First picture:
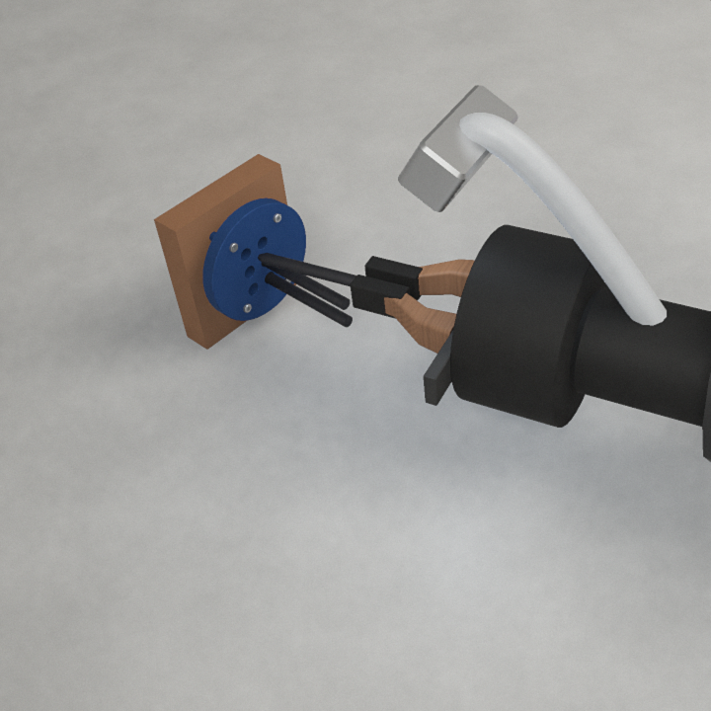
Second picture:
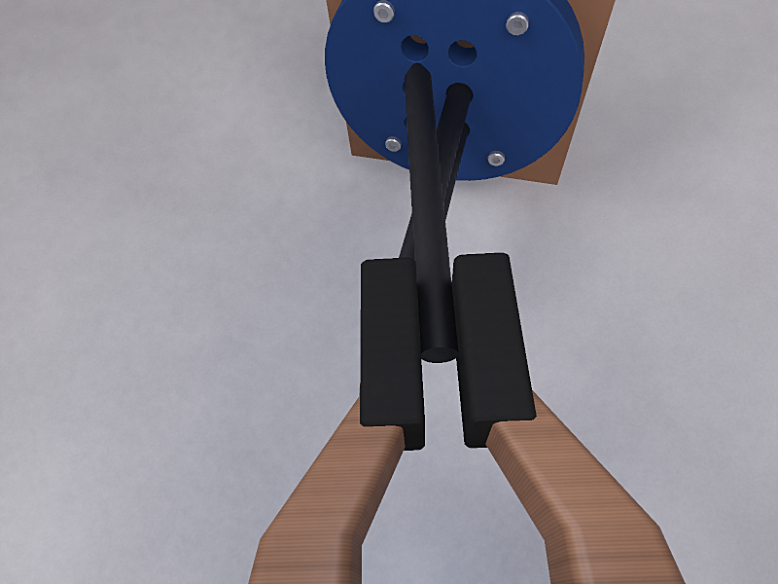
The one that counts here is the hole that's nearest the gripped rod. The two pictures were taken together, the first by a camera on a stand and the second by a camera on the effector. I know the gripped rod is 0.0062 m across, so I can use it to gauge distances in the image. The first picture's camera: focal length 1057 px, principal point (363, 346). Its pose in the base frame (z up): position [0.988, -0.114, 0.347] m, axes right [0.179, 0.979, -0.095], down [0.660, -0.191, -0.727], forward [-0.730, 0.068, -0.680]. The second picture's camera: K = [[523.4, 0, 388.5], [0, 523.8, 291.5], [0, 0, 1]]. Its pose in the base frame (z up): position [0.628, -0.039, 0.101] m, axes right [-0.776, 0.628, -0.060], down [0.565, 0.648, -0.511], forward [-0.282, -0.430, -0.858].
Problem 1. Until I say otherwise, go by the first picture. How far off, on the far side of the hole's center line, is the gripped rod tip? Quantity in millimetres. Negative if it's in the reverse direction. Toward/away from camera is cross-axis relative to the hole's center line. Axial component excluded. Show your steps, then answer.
The first picture: tip at (259, 256), hole at (246, 254)
The second picture: tip at (416, 68), hole at (414, 49)
Let g be the gap along the axis, d the offset away from the first picture's camera, and s the offset downward in the first picture
s ≈ -2.1 mm
In the first picture it looks 6.4 mm out along the axis: 0.75 g + 0.66 d = 6.4
In the second picture it looks 2.0 mm across the axis (right is positive): 0.83 d - 0.55 s = 2.0
Solving: g = 7.6 mm, d = 1.0 mm
Final answer: 1.0
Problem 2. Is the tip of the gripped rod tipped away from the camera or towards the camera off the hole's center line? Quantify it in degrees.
Towards, 10°
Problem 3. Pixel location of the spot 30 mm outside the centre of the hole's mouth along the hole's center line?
(286, 276)
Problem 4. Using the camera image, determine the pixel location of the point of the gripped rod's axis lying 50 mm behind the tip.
(346, 279)
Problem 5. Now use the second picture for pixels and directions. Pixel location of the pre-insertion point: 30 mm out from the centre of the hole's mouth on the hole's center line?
(383, 135)
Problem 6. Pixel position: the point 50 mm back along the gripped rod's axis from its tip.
(430, 241)
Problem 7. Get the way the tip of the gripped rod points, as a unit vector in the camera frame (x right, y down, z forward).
[-0.02, -0.86, 0.52]
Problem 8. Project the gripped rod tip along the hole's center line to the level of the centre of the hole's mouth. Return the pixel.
(423, 48)
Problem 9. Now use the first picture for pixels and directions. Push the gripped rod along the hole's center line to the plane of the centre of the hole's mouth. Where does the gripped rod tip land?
(249, 251)
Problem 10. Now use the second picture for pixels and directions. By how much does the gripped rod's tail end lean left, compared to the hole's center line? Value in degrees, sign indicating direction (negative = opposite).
-15
